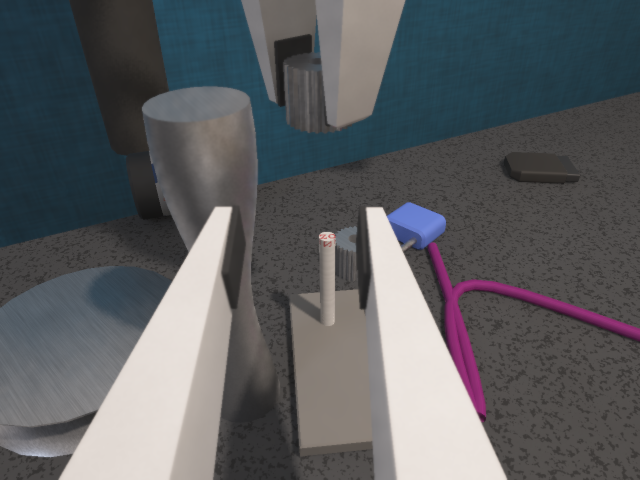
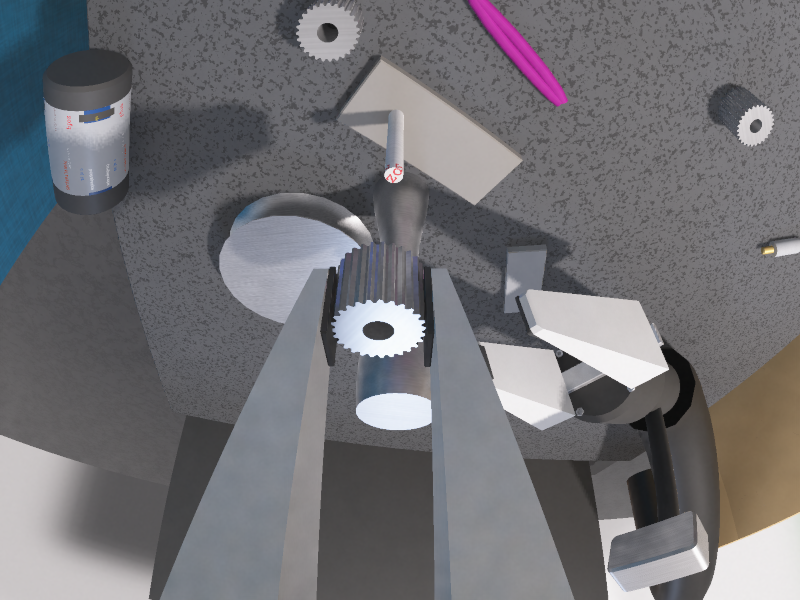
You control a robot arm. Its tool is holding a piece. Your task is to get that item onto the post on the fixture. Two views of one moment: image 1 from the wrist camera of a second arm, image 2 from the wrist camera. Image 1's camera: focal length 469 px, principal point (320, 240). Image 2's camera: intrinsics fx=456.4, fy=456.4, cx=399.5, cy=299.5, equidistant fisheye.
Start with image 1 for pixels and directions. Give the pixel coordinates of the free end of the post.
(327, 236)

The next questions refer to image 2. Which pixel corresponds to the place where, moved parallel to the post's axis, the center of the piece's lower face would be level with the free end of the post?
(386, 176)

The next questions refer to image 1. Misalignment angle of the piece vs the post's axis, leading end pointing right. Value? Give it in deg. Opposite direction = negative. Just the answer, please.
0

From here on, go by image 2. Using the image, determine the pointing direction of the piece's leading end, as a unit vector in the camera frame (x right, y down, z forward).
[0.00, -0.76, 0.65]

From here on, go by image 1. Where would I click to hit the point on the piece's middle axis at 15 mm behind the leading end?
(320, 79)

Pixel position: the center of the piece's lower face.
(320, 119)

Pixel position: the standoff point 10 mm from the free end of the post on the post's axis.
(326, 217)

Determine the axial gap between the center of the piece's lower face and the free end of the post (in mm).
52.0

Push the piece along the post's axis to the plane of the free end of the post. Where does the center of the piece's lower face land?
(322, 234)

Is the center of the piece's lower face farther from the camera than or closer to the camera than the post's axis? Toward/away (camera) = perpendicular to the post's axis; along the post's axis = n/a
Farther

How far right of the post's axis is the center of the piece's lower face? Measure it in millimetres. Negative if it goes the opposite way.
-2.1

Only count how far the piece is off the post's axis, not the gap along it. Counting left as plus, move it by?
-2.1 mm

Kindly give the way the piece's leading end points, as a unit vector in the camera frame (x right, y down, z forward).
[0.01, 0.81, 0.58]

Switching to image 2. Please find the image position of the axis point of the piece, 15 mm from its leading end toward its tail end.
(379, 312)

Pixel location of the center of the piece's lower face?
(380, 273)

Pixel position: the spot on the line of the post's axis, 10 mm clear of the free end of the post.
(393, 190)

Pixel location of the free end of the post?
(393, 175)

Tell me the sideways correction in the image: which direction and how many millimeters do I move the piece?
Right, 2.8 mm
